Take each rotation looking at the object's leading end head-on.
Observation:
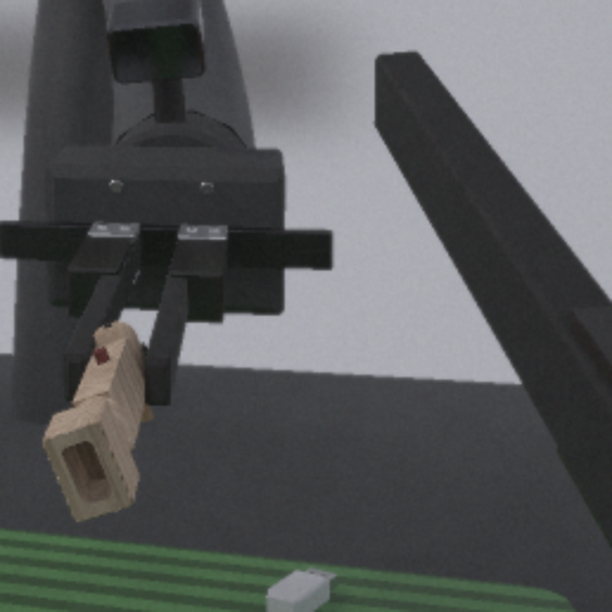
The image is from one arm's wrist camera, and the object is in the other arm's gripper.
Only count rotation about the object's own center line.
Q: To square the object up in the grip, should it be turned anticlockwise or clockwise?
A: clockwise
